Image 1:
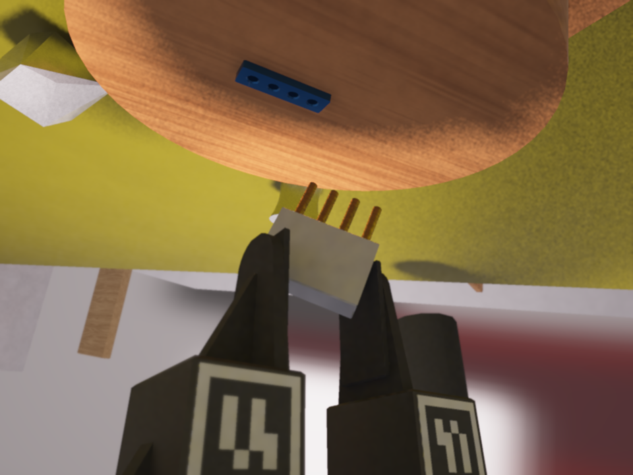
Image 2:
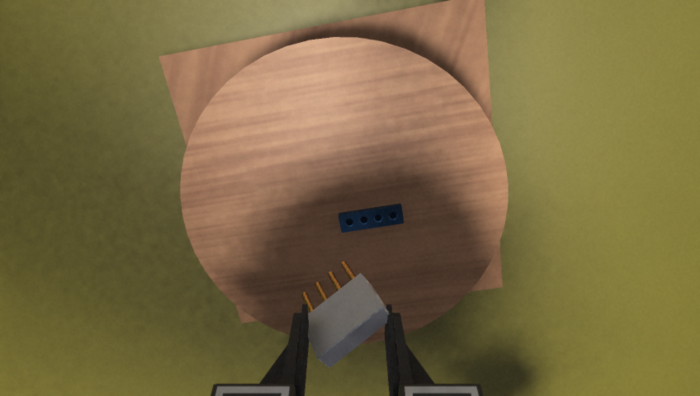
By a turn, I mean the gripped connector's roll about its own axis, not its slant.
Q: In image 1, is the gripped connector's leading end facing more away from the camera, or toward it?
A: away

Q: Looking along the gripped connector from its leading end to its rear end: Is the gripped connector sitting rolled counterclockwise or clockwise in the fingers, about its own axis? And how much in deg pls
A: clockwise, 33 deg

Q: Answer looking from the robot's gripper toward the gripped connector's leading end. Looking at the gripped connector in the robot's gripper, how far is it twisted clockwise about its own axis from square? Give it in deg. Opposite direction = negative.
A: -33
